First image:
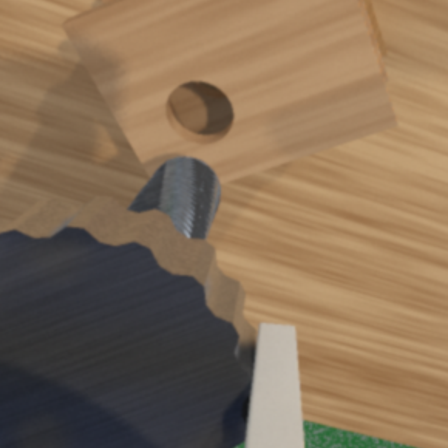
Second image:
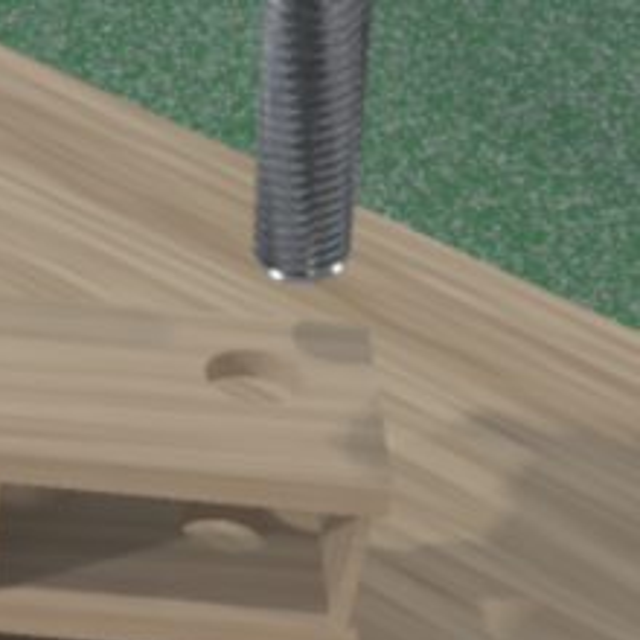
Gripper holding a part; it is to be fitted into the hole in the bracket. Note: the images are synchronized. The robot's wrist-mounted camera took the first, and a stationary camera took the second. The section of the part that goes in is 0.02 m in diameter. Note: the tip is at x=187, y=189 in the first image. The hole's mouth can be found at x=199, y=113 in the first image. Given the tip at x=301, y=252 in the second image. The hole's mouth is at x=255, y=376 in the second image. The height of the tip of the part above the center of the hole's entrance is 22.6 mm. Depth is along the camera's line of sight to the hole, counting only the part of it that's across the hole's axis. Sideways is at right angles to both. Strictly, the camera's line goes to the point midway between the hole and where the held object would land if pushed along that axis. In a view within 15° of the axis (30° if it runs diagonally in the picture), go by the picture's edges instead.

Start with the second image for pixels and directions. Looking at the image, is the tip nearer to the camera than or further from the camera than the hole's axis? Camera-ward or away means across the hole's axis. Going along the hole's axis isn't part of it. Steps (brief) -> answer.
The second image: tip at x=301, y=252, hole at x=255, y=376
The first image: tip at x=187, y=189, hole at x=199, y=113
Let g be the gap along the axis, d the offset away from the second image's camera, and s the offset to the right in the second image
s ≈ 4.2 mm
In the second image it looks 25.8 mm out along the axis: 0.86 g + 0.51 d = 25.8
In the first image it looks 3.8 mm across the axis (right is positive): 0.58 d - 0.82 s = 3.8
Solving: g = 22.6 mm, d = 12.5 mm
Answer: further

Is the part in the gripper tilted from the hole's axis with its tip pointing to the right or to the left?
right

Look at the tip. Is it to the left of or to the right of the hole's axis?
right

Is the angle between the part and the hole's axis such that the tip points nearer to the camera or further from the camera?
further

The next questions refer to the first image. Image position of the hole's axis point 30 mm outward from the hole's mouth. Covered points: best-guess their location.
x=183, y=160

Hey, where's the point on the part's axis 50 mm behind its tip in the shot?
x=155, y=247

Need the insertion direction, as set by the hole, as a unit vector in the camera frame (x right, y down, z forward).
[0.00, -0.57, 0.82]

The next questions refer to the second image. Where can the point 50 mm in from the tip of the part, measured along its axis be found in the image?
x=314, y=51

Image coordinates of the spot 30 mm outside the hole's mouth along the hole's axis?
x=280, y=245

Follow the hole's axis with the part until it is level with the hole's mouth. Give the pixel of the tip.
x=281, y=348

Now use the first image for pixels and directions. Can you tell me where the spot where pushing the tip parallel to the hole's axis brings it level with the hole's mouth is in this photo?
x=199, y=152

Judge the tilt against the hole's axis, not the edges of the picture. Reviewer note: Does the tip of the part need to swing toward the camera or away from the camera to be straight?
The tip needs to swing 15° toward the camera.

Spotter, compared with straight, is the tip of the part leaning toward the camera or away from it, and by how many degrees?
Away from the camera, 15°
